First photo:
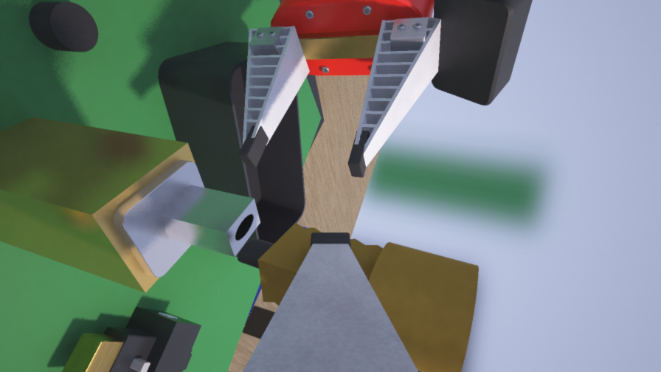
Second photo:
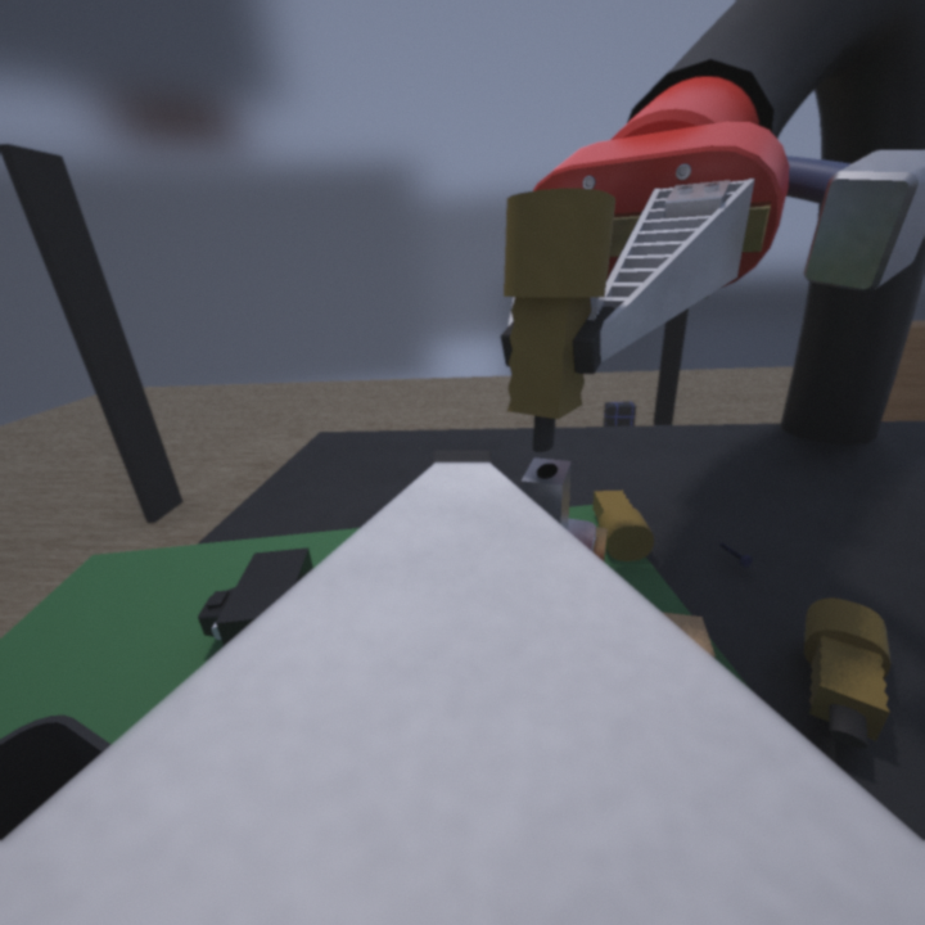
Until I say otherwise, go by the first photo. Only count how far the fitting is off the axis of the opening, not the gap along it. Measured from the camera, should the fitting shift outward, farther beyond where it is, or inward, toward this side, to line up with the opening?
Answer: Outward

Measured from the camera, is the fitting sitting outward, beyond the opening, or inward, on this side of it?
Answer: Inward

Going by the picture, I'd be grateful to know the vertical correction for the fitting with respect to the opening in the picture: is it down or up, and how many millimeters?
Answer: Up, 7 mm

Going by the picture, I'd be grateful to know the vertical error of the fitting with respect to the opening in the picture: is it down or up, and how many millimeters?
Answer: Down, 7 mm

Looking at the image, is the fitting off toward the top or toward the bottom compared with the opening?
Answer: It's off toward the bottom of the image.

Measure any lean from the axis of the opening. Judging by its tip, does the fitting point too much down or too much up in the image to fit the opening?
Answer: up

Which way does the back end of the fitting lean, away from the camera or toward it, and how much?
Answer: Toward the camera, 4 degrees.

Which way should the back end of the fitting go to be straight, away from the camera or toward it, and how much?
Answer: Away from the camera, 4 degrees.

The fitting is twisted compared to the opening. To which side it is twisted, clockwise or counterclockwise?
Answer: Clockwise

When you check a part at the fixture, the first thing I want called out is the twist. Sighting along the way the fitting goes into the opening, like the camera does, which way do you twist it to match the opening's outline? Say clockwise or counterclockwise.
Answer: counterclockwise
